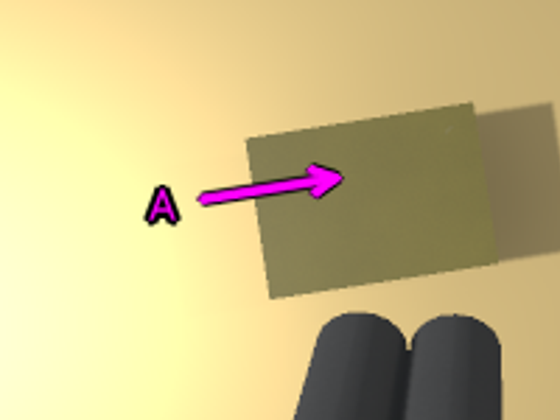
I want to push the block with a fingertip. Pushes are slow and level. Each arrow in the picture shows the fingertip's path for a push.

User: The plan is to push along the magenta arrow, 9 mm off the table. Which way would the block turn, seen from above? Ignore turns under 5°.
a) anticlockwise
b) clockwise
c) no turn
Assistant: b
